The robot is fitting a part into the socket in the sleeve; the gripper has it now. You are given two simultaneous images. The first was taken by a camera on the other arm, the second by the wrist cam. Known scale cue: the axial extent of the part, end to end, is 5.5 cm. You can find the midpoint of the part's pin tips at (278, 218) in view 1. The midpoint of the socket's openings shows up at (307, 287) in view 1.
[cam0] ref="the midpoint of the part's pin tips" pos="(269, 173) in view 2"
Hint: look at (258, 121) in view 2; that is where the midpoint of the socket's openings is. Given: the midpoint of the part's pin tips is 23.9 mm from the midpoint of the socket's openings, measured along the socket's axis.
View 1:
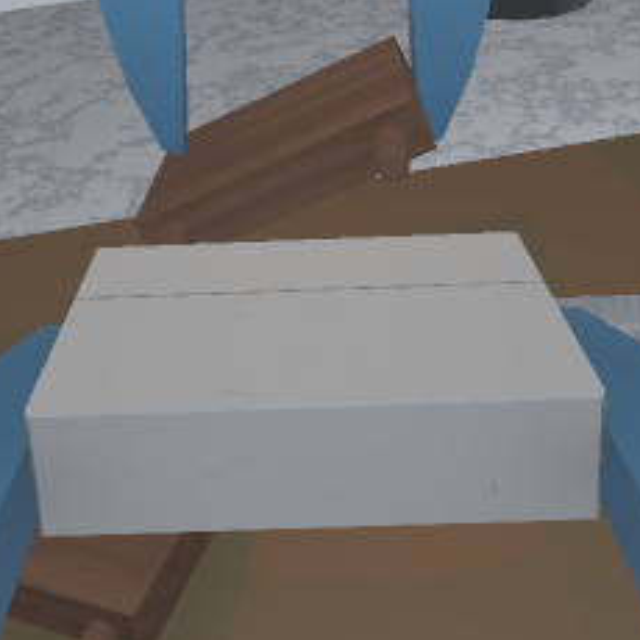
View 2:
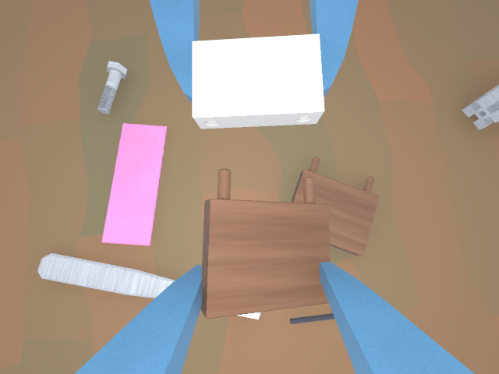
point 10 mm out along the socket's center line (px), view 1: (306, 253)
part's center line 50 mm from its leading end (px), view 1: (290, 116)
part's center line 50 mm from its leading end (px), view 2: (269, 293)
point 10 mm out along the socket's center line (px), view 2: (258, 142)
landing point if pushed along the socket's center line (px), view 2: (267, 121)
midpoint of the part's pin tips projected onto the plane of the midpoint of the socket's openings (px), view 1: (276, 293)

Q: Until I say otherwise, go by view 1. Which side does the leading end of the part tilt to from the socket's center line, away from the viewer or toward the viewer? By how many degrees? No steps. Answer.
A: away, 1°

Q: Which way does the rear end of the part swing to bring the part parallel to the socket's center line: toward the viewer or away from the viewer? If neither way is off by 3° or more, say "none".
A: none

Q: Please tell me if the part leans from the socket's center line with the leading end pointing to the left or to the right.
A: left

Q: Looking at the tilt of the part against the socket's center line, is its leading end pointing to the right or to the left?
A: left

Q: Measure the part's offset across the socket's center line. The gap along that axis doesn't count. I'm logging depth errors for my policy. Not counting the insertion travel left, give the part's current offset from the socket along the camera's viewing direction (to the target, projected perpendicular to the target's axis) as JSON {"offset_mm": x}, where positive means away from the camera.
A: {"offset_mm": 0.8}

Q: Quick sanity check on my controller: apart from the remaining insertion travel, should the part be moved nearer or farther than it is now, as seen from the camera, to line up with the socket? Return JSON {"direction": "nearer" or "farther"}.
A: {"direction": "nearer"}

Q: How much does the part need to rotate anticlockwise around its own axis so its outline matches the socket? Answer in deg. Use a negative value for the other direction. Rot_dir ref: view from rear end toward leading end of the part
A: +24

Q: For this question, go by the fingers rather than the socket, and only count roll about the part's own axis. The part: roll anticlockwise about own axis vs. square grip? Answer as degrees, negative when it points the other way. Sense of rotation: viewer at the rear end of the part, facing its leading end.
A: -24

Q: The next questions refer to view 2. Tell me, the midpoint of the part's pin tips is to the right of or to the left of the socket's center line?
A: right
